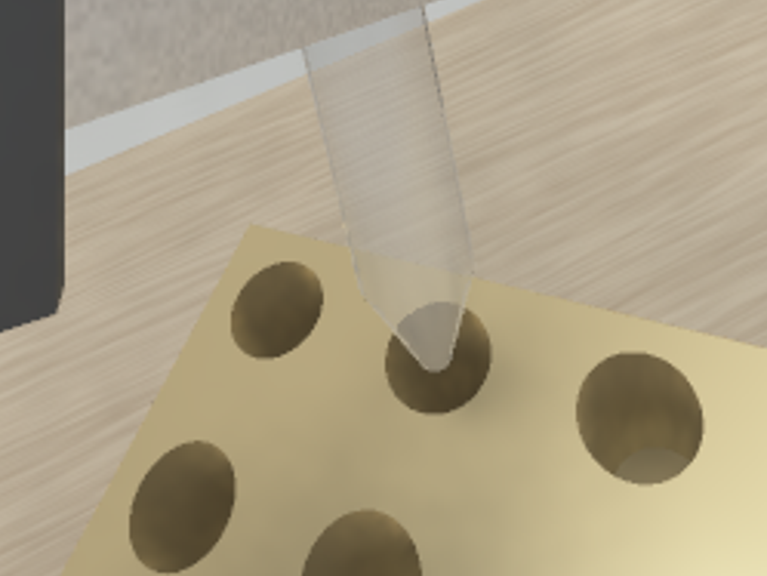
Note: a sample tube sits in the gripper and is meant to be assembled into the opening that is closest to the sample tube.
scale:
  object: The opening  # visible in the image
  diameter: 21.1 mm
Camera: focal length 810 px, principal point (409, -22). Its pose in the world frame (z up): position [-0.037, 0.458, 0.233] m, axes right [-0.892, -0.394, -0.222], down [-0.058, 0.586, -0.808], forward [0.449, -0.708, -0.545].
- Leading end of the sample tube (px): (436, 360)
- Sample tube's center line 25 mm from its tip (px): (409, 238)
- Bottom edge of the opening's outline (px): (439, 414)
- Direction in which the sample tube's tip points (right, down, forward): [0.19, 0.95, 0.24]
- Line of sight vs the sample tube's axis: 51°
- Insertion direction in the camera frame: [0.28, 0.71, 0.65]
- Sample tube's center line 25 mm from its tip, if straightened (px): (395, 296)
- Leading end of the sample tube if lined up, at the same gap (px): (423, 332)
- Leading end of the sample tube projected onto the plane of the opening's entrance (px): (450, 383)

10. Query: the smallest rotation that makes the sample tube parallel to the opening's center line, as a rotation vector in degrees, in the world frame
[-27, -7, 1]

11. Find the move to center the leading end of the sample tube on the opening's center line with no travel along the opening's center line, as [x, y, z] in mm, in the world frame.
[4.2, -4.0, 0.6]

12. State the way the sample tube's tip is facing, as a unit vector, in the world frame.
[-0.12, 0.31, -0.94]

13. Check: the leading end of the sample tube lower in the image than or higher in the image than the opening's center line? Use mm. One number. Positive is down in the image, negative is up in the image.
5

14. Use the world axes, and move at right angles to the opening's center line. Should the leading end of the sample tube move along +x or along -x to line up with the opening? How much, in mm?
4 mm +x

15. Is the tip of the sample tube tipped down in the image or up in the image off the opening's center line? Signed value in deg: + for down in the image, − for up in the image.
27

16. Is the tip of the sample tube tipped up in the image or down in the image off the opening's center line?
Down

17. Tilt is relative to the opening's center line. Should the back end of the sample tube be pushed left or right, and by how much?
Left, 3°
